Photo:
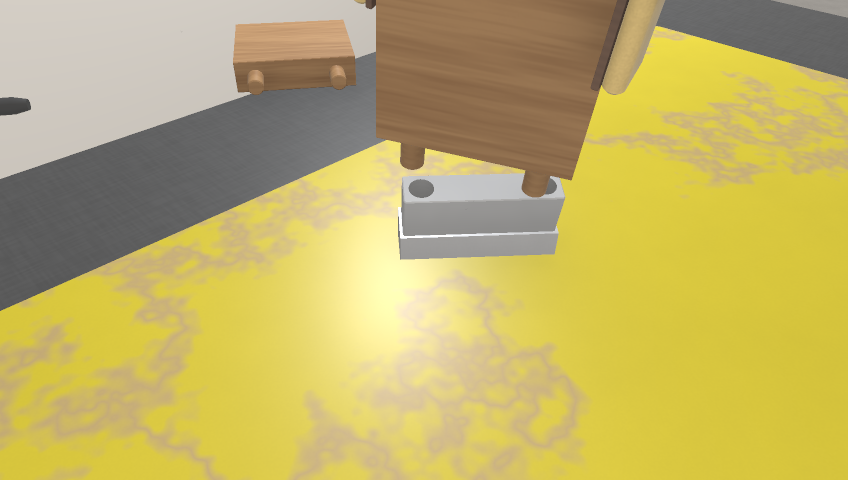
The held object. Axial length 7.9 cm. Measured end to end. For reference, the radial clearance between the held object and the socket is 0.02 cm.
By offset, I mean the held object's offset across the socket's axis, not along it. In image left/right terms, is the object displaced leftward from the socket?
Yes
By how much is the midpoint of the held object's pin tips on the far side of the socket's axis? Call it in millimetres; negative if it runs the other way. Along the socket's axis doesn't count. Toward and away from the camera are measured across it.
2
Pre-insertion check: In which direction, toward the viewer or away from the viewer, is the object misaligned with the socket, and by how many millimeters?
Away from the viewer, 2 mm
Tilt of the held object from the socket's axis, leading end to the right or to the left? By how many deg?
0.2° left
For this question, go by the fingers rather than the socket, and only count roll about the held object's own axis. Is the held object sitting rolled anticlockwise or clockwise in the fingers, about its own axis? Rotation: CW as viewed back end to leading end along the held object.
anticlockwise
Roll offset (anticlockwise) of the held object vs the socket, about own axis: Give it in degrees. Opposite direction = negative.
-19.9
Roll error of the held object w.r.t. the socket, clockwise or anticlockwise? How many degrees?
19.9° clockwise
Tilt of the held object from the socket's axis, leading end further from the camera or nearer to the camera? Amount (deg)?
3.9° nearer
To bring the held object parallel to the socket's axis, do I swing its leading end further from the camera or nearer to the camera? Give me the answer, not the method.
further
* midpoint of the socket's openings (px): (483, 186)
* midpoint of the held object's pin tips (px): (471, 176)
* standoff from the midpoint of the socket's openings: 2 mm
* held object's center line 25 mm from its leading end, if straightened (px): (479, 123)
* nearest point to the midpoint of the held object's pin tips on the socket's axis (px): (484, 182)
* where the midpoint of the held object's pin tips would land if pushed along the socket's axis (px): (471, 181)
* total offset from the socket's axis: 5 mm
